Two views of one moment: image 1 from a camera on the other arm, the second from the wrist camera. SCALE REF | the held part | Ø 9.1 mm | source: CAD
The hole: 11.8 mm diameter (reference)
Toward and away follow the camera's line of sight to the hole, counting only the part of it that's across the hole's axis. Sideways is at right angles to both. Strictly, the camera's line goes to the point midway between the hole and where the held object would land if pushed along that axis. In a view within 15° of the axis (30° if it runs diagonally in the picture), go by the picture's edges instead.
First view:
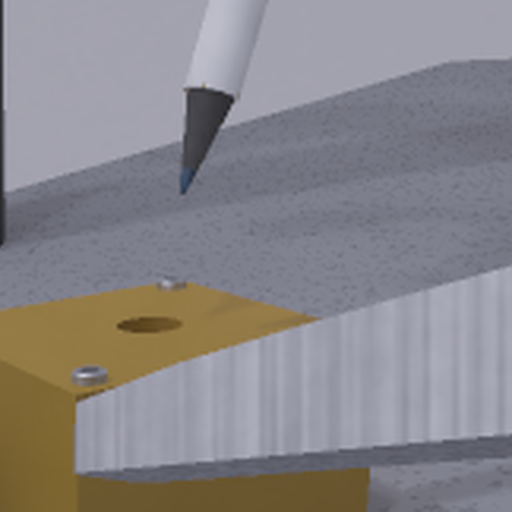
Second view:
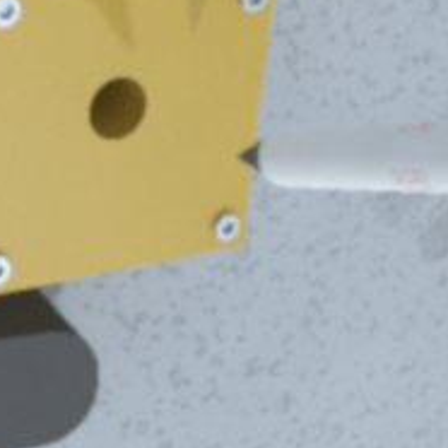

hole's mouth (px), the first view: [149, 324]
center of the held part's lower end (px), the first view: [182, 194]
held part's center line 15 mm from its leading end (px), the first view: [209, 101]
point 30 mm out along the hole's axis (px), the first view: [151, 151]
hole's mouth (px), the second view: [118, 108]
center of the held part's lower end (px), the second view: [239, 156]
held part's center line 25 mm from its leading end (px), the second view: [312, 156]
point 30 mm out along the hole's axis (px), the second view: [202, 174]
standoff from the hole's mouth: 24 mm
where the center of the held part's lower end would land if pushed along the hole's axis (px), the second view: [169, 106]
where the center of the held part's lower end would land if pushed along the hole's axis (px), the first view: [179, 337]

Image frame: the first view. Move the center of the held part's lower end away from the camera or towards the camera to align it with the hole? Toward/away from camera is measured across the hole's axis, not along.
away

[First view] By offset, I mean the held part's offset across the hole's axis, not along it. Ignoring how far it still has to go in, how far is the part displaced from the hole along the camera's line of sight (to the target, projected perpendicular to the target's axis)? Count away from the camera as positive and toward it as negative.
-9 mm

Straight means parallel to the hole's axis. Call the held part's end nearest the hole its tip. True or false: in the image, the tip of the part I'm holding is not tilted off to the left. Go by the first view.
False

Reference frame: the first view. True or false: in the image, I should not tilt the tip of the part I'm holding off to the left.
True

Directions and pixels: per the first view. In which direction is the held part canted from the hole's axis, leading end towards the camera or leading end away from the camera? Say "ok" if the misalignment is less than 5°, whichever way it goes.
towards

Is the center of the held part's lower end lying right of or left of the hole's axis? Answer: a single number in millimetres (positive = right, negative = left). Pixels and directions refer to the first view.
5

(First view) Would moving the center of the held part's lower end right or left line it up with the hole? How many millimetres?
5 mm left

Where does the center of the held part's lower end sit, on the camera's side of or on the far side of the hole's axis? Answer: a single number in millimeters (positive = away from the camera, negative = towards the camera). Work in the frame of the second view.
9

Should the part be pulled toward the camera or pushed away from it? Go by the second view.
pulled

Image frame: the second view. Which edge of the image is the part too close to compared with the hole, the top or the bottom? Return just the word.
top

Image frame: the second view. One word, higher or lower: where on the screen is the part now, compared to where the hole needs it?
higher
